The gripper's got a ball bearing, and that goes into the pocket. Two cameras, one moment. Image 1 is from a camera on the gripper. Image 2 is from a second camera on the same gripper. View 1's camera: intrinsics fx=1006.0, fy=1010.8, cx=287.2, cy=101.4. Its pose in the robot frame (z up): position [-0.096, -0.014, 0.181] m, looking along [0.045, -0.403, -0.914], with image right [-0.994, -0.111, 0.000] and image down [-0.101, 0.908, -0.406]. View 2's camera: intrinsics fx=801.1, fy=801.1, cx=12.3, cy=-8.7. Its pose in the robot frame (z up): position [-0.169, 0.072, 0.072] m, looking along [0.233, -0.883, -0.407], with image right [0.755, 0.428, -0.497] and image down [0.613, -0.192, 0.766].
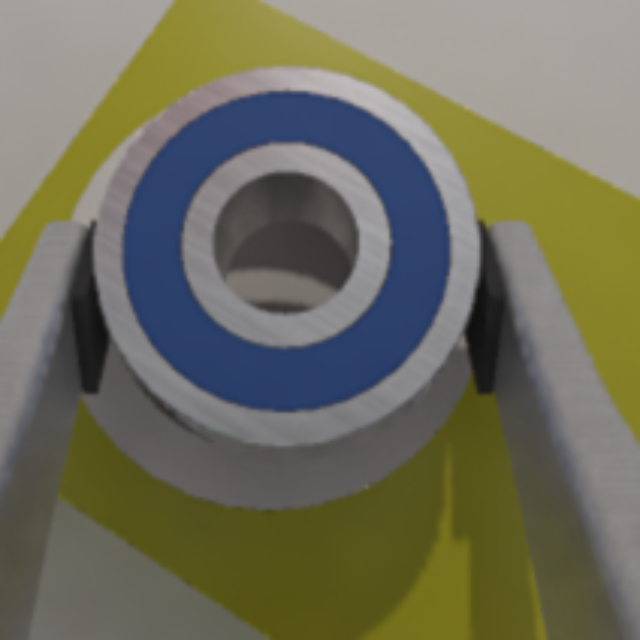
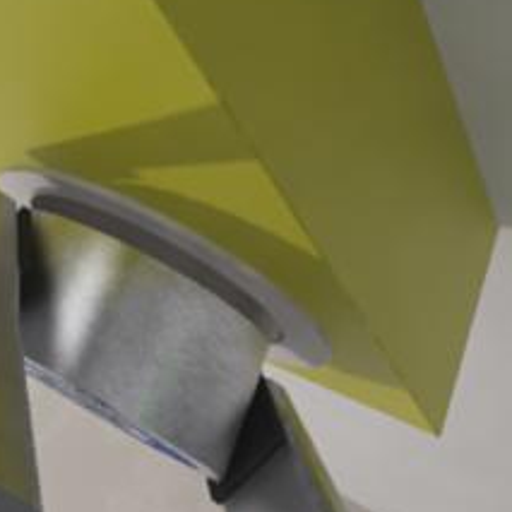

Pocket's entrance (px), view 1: x=271, y=277
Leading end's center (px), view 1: x=289, y=281
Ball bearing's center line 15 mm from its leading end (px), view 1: x=287, y=252
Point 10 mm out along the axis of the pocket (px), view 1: x=270, y=258
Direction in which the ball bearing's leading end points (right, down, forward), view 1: [0.03, 0.41, 0.91]
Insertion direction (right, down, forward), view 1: [0.00, 0.41, 0.91]
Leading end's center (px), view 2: x=132, y=281
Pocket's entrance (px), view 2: x=149, y=270
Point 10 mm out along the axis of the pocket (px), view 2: x=123, y=324
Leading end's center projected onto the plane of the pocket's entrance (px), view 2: x=141, y=262
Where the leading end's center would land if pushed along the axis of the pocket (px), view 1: x=289, y=287
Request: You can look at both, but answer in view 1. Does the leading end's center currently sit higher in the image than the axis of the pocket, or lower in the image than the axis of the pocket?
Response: Lower
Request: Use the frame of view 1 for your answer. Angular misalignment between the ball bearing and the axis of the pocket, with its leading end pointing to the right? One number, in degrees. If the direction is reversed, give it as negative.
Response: 1
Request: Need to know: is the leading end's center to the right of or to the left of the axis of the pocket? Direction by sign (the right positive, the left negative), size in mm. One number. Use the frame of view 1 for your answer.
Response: 2.6
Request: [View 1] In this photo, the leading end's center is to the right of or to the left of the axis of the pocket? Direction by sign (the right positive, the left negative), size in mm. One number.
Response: 2.6
